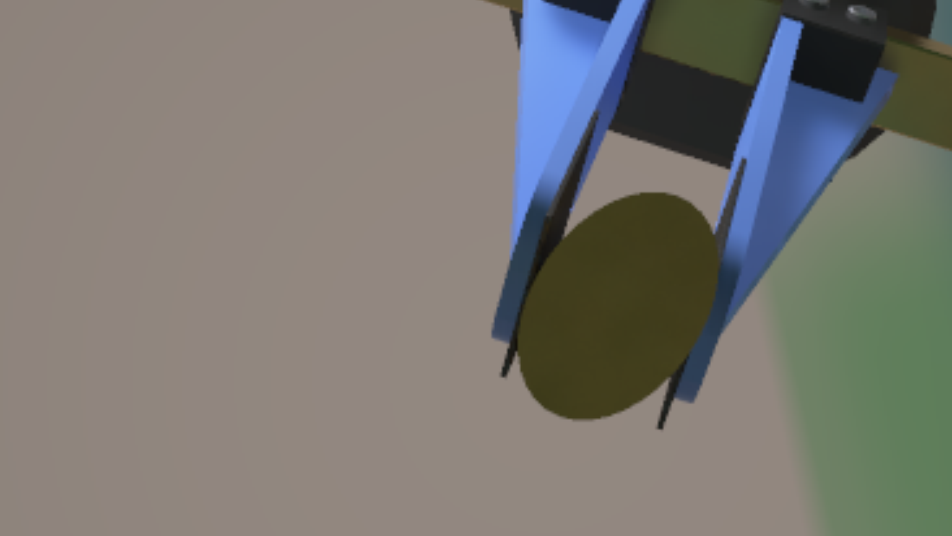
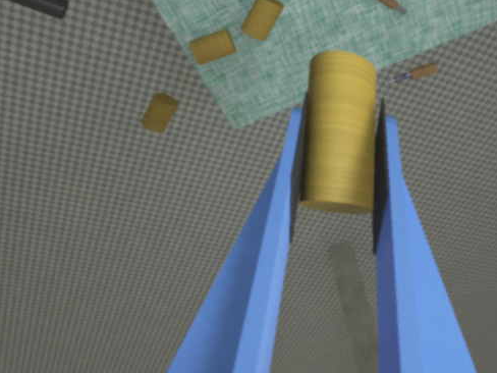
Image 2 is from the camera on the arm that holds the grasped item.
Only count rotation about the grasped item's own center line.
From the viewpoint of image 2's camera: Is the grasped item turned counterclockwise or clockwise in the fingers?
counterclockwise
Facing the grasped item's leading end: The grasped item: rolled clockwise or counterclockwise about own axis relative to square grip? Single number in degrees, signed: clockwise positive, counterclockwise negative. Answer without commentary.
17
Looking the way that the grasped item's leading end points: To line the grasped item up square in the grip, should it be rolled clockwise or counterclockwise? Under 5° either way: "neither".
clockwise
